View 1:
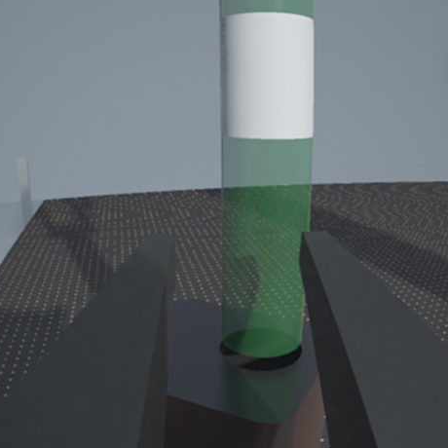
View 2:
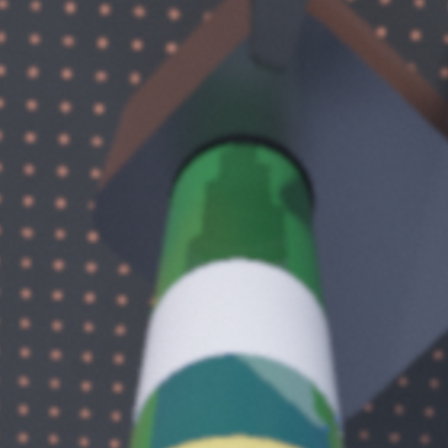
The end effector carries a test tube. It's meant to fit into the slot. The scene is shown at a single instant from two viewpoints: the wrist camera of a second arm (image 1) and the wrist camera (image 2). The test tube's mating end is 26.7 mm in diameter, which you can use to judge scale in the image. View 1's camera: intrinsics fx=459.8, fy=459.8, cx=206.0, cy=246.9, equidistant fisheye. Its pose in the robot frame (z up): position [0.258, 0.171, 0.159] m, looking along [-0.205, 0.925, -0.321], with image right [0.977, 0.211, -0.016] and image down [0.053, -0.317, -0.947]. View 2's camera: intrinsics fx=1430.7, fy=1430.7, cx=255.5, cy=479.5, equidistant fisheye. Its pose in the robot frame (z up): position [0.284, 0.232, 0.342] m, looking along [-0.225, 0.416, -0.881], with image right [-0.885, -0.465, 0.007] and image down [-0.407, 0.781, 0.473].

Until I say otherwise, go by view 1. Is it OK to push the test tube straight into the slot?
Yes. It's lined up and straight, so slide it straight in.
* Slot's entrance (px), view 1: (260, 347)
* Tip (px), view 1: (261, 338)
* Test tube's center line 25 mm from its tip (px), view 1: (264, 269)
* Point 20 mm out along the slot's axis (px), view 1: (262, 294)
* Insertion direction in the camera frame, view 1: [0.02, 0.95, 0.32]
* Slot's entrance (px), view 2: (242, 203)
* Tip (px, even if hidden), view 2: (240, 210)
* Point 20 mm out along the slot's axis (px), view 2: (242, 236)
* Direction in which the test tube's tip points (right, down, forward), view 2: [-0.01, -0.47, 0.88]
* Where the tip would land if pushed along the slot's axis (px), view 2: (240, 205)
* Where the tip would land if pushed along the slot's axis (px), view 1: (261, 347)
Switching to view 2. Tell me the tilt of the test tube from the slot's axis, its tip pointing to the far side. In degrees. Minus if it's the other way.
0
